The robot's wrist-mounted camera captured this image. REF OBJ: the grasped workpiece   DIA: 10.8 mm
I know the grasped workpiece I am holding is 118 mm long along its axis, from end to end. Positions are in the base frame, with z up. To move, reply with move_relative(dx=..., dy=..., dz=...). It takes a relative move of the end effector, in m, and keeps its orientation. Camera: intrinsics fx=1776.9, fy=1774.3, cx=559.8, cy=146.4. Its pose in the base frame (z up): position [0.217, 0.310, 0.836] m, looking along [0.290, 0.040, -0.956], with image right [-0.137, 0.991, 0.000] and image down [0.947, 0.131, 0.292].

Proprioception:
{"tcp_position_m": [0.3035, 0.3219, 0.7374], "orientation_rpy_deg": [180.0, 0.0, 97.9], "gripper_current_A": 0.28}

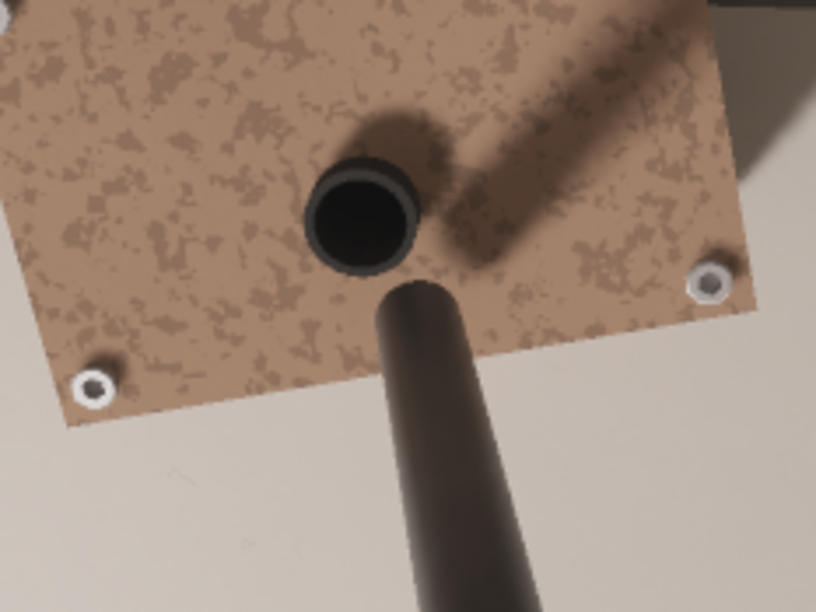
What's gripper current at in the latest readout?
0.28 A
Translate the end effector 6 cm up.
move_relative(dx=0.0000, dy=0.0000, dz=0.0600)
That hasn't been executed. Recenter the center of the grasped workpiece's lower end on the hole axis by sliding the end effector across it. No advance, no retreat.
move_relative(dx=-0.0108, dy=-0.0086, dz=0.0000)
